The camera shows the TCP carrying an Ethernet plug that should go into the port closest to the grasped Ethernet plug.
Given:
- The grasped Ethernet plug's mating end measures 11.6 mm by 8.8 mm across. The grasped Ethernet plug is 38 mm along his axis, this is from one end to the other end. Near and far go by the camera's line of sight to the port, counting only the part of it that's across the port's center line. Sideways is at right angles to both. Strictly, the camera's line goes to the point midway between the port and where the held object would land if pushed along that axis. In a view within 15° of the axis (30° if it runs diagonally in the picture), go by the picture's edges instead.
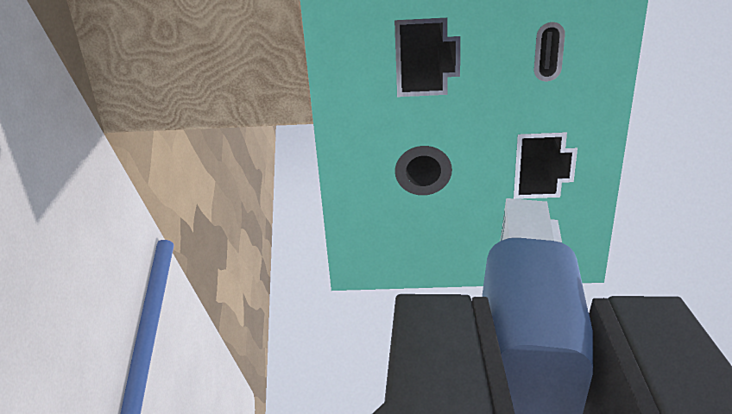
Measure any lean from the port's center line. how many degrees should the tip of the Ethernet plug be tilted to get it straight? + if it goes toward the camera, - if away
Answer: +4°
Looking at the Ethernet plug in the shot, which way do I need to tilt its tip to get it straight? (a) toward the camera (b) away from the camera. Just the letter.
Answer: a
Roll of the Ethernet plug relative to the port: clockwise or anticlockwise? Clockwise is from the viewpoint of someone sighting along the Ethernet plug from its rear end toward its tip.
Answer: Clockwise
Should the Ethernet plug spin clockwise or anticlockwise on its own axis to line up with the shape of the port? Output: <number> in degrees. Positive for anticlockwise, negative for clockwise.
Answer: 4
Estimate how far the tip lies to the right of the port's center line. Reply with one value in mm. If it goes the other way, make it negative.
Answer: -6.3
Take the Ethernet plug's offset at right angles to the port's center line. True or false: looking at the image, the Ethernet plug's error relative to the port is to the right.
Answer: False
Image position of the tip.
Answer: (521, 229)
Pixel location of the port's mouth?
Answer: (539, 166)
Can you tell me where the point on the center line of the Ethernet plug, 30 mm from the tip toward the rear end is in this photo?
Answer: (534, 349)
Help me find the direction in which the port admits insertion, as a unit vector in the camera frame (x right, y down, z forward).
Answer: [0.03, -0.54, 0.84]
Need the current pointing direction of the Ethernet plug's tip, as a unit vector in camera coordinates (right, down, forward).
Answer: [0.13, -0.51, 0.85]
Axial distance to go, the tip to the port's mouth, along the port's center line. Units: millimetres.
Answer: 18.2 mm
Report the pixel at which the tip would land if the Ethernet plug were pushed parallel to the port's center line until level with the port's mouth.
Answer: (506, 175)
